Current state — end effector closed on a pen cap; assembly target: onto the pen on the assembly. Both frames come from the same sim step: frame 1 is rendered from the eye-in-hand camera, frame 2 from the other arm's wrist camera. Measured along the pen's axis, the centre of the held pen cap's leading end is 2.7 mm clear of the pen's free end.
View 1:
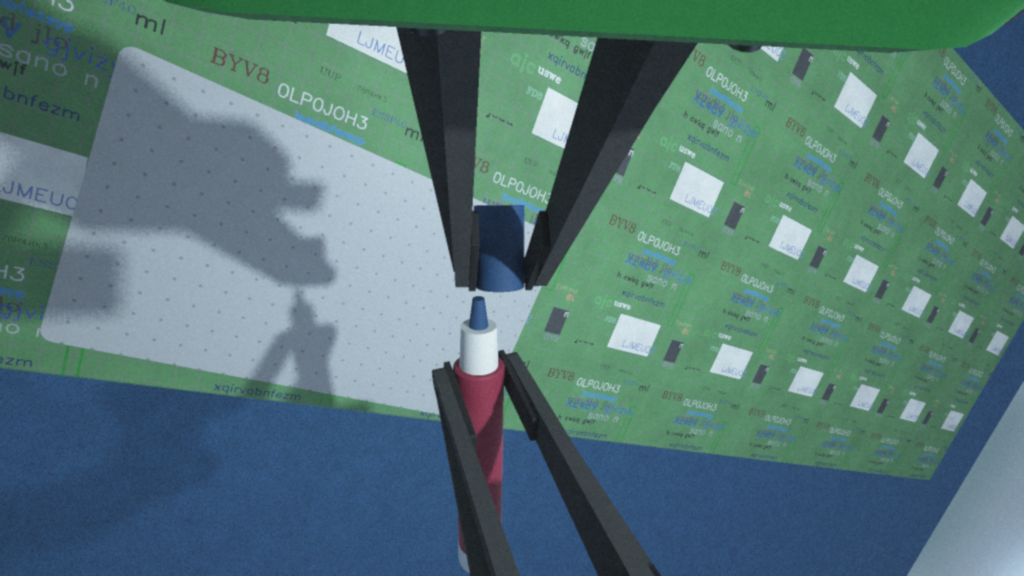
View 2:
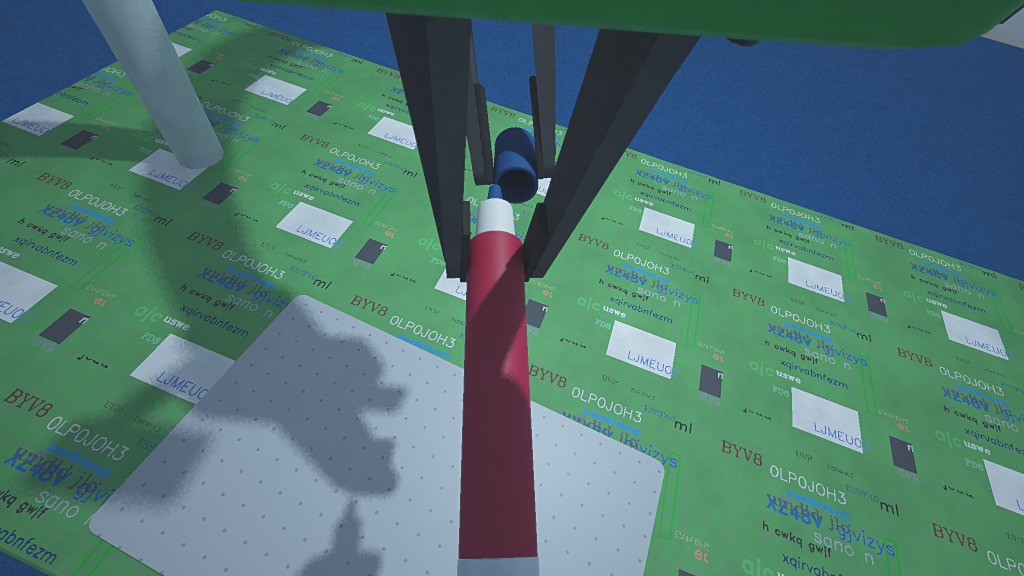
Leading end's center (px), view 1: (500, 287)
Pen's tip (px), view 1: (478, 298)
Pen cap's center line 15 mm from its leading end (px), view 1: (499, 244)
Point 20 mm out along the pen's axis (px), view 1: (478, 242)
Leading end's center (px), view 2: (516, 186)
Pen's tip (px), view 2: (494, 188)
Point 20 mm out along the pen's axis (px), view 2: (494, 150)
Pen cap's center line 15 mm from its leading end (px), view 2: (515, 163)
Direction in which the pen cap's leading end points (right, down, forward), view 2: [0.01, 0.75, -0.67]
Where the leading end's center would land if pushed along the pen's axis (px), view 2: (516, 191)
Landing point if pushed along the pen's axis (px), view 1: (500, 294)

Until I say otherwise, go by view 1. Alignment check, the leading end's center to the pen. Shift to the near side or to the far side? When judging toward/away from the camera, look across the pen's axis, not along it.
Near side

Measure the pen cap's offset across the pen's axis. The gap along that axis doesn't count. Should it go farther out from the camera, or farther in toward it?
Farther in toward the camera, 3.4 mm.

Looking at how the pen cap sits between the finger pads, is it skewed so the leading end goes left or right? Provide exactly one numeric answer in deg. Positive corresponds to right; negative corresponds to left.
1

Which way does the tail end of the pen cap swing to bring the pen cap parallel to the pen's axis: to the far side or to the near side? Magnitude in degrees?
11 degrees to the near side

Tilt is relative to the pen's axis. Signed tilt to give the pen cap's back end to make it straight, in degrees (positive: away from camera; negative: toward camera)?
-11°

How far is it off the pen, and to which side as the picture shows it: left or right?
7.5 mm to the right

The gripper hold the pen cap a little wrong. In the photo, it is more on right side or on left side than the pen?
Right side
